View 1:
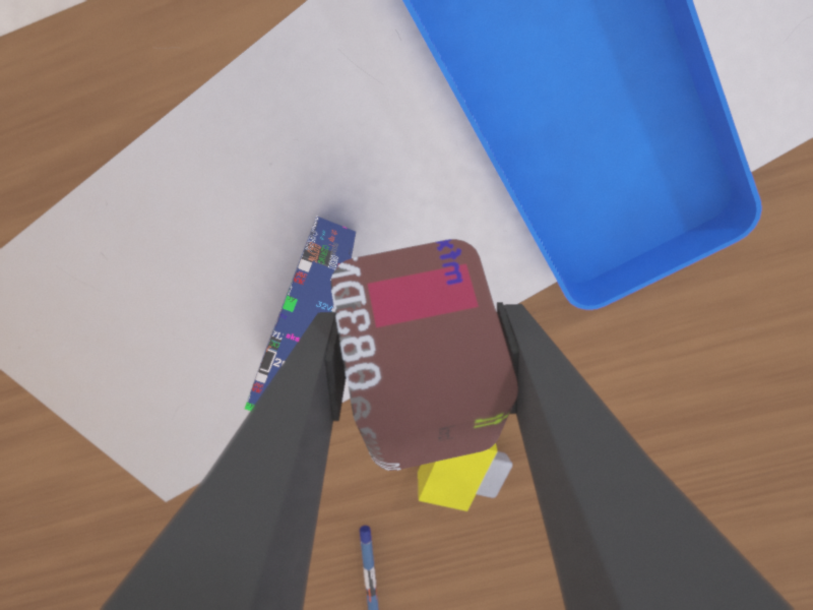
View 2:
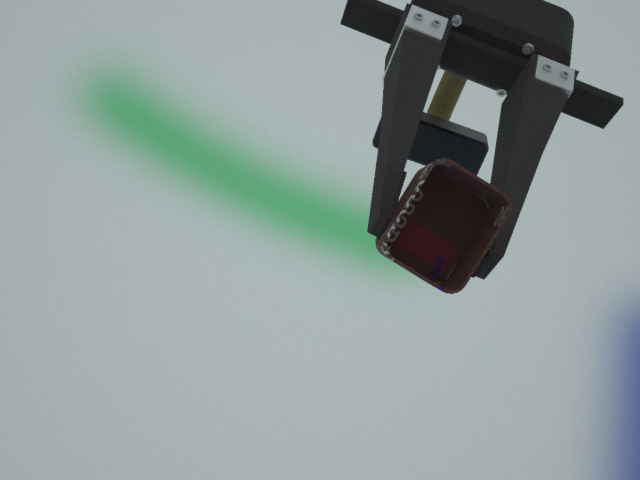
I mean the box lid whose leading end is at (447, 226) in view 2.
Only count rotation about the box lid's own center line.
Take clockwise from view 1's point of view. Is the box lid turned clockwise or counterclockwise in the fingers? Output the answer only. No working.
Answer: Counterclockwise

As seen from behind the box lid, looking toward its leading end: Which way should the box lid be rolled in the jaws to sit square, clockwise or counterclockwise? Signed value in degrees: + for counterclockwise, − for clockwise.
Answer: -10

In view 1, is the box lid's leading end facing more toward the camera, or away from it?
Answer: Away

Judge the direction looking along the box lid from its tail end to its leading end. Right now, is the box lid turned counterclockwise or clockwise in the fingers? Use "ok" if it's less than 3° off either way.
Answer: Counterclockwise

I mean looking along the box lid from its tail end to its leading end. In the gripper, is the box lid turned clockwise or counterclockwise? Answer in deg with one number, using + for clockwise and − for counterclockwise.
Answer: -10
